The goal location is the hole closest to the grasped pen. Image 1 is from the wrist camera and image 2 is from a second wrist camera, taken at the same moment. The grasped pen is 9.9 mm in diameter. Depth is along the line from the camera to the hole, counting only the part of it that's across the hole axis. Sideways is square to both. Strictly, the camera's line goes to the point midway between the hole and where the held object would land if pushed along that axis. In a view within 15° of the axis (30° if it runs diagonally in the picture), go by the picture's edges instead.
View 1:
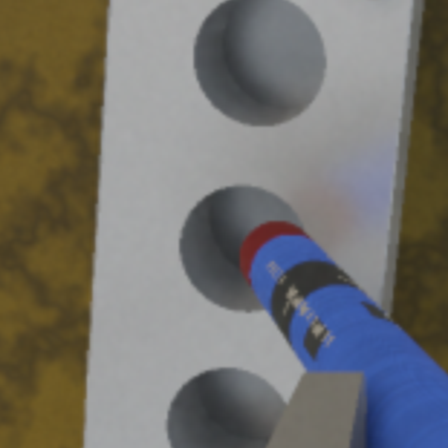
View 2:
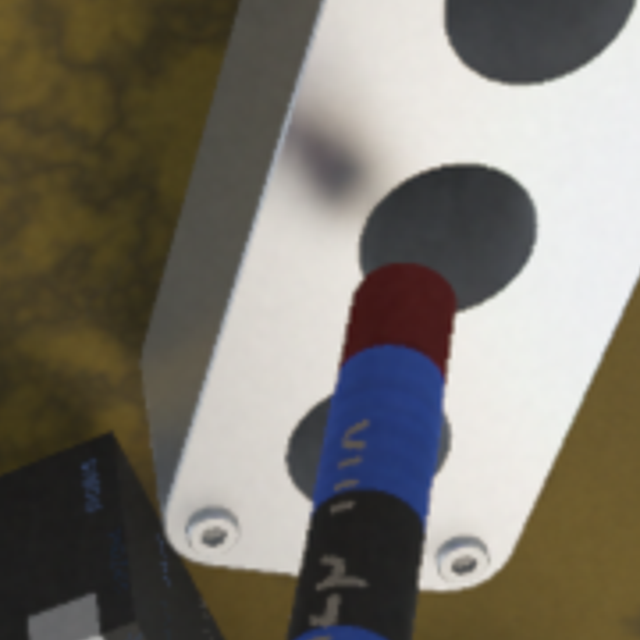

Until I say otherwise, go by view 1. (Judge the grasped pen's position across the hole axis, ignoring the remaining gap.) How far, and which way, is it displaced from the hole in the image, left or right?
5.6 mm right
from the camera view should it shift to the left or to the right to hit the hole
to the left
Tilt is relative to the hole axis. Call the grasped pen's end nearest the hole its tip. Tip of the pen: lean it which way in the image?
Right
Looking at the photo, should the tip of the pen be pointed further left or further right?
It should be pointed further right.
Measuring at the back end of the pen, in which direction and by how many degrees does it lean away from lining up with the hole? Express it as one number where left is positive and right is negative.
-14°
